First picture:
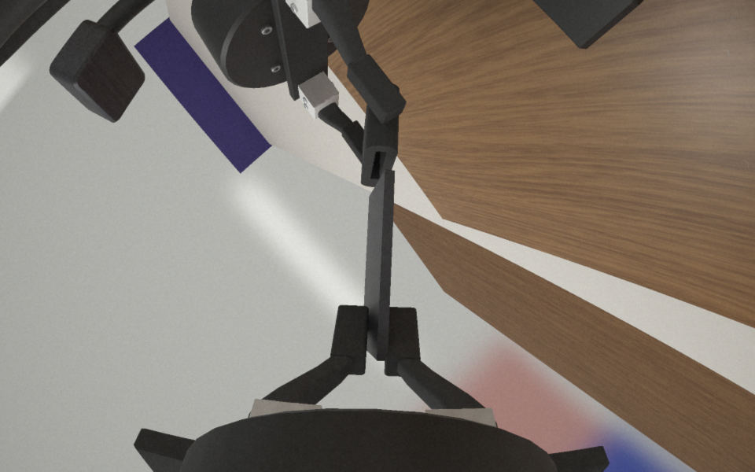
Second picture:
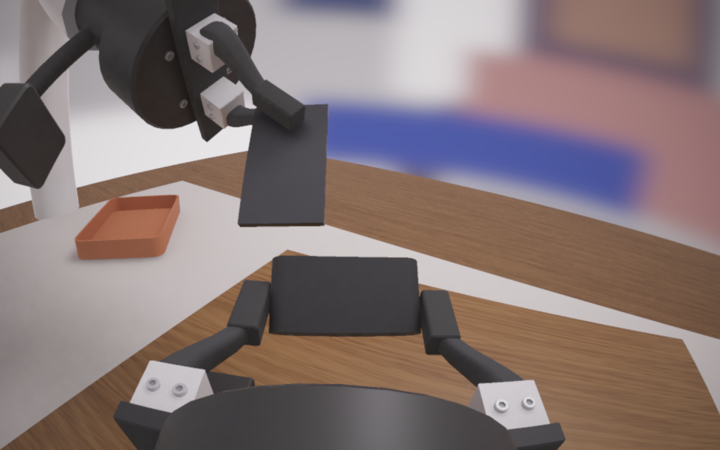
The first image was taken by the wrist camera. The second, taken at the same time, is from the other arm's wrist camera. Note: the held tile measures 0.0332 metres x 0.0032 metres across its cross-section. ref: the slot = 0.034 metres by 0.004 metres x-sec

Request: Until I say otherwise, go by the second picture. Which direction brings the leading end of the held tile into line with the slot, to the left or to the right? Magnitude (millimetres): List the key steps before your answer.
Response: Tip at (280, 225), slot at (334, 261)
Gap along the axis ≈ 13.6 mm
Pushed straight in, it lands at (277, 260)
Its miss has a component of 56.8 px to the left
Scale that way ≈ 2.76 px/mm
Offset = 56.8 / 2.76 = 20.6 mm
So: 20.6 mm right

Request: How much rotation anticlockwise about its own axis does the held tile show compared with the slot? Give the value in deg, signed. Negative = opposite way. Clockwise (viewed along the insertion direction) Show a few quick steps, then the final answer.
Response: Across its tip, its midline runs from (238, 225) to (324, 224)
Matched to the slot, that would run from (237, 224) to (324, 226)
So it's rolled about 5° clockwise
So: -5

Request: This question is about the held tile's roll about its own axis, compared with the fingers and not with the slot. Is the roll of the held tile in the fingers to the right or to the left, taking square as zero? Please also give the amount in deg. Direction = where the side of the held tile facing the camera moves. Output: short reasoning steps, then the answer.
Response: Across its tip, its midline runs from (238, 225) to (324, 224)
Square in the fingers, that would run from (236, 223) to (324, 227)
So it's rolled about 10° to the left
So: 10° left
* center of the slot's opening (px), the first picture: (377, 166)
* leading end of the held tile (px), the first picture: (380, 184)
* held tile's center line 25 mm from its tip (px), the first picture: (377, 256)
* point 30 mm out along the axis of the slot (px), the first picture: (374, 239)
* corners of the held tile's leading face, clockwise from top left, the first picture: (384, 169), (395, 170), (377, 196), (369, 195)
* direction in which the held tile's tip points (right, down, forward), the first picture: [0.04, -0.99, 0.16]
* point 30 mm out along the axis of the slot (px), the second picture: (335, 188)
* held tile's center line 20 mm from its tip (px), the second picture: (284, 178)
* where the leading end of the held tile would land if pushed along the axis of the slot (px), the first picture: (382, 148)

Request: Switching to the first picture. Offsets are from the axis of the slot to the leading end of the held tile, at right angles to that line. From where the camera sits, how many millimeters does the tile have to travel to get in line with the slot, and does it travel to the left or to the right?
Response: 1.4 mm, to the left

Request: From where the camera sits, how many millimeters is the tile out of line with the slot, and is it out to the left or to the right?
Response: 1.4 mm, to the right
